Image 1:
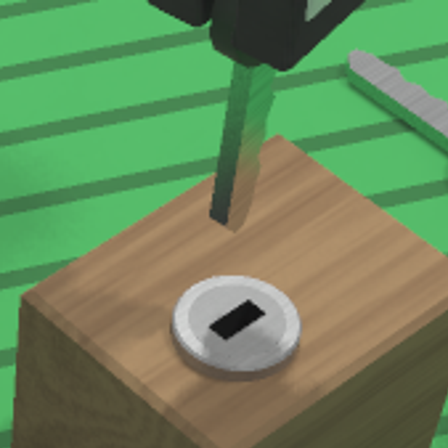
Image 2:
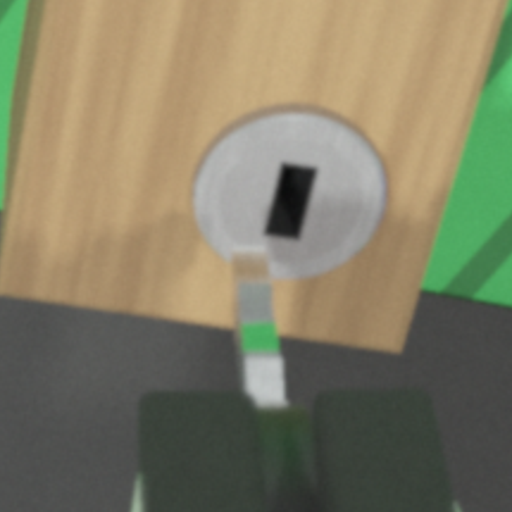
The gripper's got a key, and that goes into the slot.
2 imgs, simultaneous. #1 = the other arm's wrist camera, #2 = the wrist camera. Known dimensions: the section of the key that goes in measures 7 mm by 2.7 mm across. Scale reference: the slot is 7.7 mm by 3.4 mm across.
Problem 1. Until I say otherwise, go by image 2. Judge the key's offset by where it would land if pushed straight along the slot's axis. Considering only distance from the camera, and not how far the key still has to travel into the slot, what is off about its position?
It is too close to the camera

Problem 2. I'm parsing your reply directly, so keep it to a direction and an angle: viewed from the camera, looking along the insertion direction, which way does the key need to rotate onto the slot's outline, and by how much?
clockwise 10°

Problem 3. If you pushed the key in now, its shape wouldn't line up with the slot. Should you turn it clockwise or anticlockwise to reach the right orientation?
Turn it clockwise.

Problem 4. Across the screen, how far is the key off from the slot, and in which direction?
4.3 mm to the left

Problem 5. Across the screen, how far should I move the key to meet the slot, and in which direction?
4.3 mm to the right
